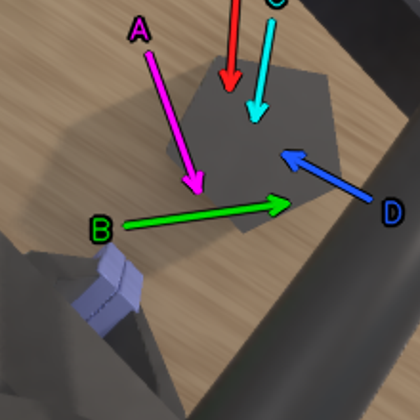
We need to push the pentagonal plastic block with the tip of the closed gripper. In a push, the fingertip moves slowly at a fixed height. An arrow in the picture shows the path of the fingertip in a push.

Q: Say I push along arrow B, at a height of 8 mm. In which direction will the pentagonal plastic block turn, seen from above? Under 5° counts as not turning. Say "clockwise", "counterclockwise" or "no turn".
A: counterclockwise
